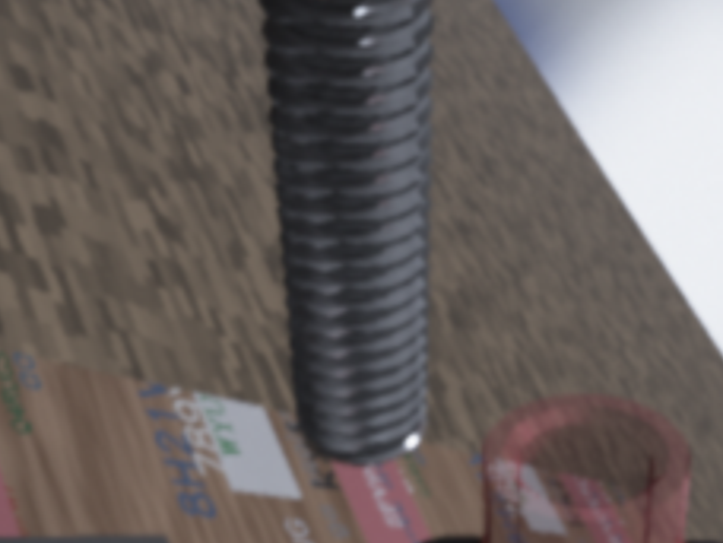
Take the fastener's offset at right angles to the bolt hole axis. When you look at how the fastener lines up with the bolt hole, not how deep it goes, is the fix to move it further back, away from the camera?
No

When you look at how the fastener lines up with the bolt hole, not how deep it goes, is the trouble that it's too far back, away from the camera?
Yes

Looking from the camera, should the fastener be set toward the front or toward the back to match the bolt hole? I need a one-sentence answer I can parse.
It should be set toward the front.

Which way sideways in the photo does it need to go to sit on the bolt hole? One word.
right

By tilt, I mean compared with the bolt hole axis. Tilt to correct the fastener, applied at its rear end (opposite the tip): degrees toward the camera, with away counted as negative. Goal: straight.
-8.4°

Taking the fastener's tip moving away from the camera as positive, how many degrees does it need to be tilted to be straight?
-8.4°

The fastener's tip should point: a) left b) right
b

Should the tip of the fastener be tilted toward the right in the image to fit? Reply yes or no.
yes

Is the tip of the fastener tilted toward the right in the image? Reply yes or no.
no
